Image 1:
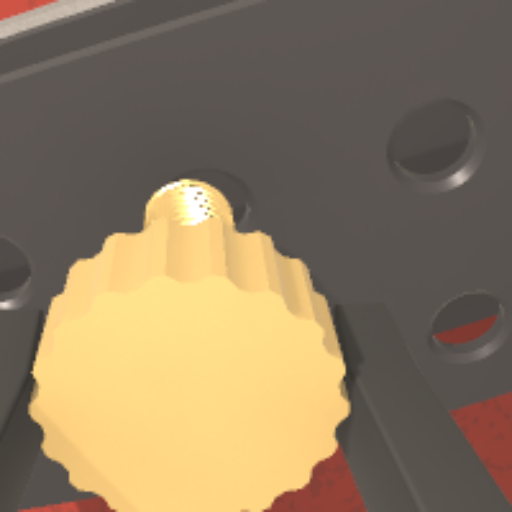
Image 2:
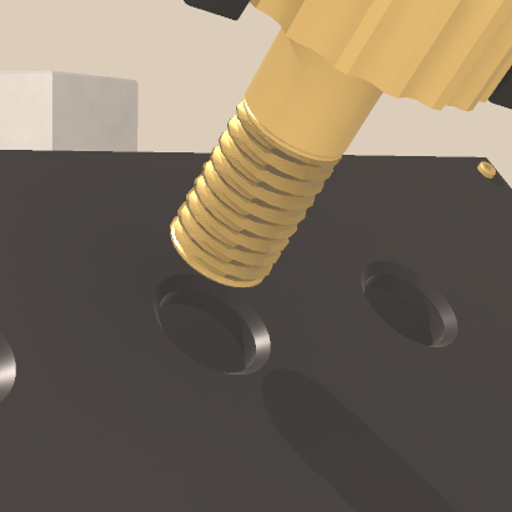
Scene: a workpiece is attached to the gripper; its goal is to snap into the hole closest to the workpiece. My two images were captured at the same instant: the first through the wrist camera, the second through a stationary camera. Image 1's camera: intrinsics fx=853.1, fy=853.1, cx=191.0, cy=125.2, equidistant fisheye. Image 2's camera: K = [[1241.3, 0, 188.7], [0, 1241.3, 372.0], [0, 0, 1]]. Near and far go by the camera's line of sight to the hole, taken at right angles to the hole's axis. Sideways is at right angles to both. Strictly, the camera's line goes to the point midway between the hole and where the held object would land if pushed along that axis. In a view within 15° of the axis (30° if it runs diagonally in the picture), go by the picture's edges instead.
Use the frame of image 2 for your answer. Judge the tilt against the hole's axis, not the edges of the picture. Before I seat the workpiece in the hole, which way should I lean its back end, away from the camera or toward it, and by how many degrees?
Toward the camera, by 4 degrees.

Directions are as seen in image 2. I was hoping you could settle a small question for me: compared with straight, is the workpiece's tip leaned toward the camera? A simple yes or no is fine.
Yes

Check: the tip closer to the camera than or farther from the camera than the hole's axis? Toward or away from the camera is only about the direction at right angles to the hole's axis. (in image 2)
Farther

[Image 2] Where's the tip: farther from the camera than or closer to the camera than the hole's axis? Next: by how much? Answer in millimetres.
Farther, 2.0 mm

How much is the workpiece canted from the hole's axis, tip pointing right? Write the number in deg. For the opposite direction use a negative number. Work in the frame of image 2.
3

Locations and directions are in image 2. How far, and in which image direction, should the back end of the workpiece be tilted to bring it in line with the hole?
3° to the right

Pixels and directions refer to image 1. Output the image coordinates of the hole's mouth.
[206, 214]

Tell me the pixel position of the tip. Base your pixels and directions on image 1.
[188, 219]

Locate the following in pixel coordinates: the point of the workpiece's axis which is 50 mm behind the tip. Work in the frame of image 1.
[189, 346]

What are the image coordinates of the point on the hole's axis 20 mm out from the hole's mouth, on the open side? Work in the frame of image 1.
[208, 260]

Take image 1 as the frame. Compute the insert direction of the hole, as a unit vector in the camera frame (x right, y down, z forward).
[-0.01, -0.40, 0.92]

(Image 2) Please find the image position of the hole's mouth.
[213, 323]

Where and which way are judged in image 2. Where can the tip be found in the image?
[217, 252]

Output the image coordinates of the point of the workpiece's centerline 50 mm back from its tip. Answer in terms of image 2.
[358, 15]

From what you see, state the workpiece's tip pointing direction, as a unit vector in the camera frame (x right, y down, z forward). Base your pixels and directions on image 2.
[-0.43, 0.69, 0.59]

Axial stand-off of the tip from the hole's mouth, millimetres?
12.0 mm

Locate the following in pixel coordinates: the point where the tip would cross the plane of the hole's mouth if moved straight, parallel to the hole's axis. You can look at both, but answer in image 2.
[187, 296]

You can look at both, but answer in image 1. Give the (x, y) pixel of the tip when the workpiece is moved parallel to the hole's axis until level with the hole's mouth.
[188, 193]

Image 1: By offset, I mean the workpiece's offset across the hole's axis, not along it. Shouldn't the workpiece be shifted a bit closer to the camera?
No

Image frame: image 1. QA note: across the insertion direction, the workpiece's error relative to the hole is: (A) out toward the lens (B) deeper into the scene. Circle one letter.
A

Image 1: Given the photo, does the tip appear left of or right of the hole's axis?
Left

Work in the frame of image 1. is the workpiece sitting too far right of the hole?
no
